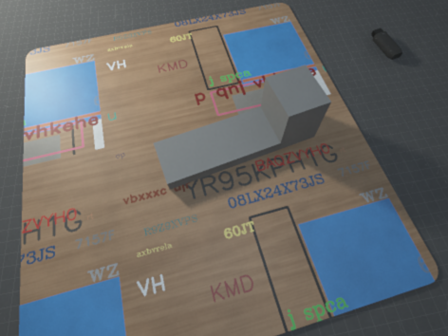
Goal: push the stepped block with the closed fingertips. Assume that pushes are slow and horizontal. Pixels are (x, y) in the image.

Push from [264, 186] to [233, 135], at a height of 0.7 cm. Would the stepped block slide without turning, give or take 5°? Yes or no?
No
